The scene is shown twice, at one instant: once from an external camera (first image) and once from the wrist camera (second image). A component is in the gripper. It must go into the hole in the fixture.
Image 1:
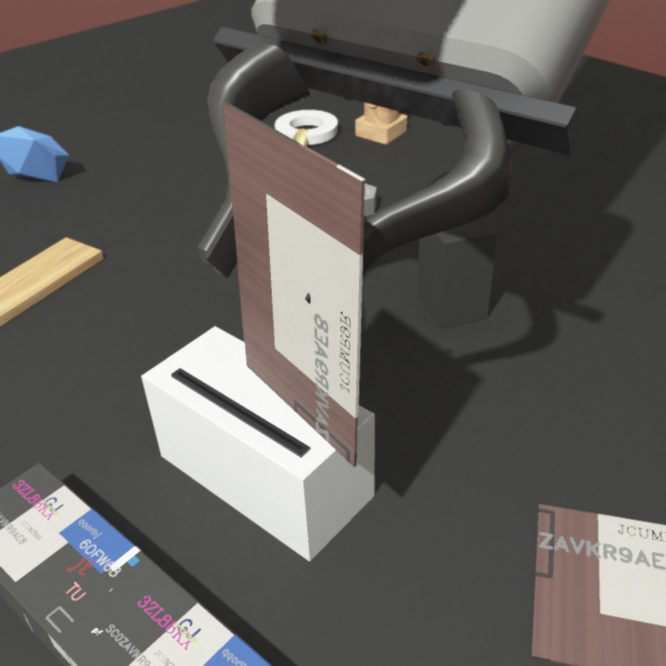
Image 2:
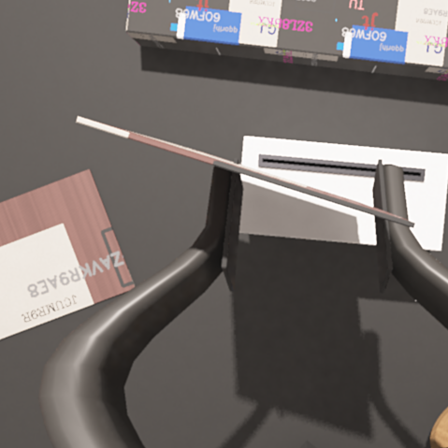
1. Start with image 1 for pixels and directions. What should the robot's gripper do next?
Tilt the component's rear end 2° left, pivoting on its tip. Turn it 12° counterclockwise, as seen from its rear end. Move the component 18 mm left and 12 mm away from the camera. Then guide it straight in.
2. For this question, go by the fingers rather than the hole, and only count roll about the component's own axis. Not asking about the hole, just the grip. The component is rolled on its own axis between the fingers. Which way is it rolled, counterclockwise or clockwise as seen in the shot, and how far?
Clockwise, 17°
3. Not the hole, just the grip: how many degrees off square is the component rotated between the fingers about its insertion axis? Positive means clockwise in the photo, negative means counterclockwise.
17°
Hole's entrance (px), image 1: (236, 408)
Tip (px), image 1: (297, 413)
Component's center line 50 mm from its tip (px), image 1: (292, 270)
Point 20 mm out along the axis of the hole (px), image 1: (228, 359)
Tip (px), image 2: (278, 177)
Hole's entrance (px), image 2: (341, 167)
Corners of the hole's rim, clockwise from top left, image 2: (265, 158), (418, 172), (417, 176), (265, 162)
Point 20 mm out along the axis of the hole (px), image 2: (347, 162)
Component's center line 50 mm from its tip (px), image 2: (265, 175)
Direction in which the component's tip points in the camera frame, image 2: [0.02, -0.05, 1.00]
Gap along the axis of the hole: 6 mm
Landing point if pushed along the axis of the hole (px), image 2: (279, 178)
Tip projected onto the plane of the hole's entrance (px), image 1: (298, 427)
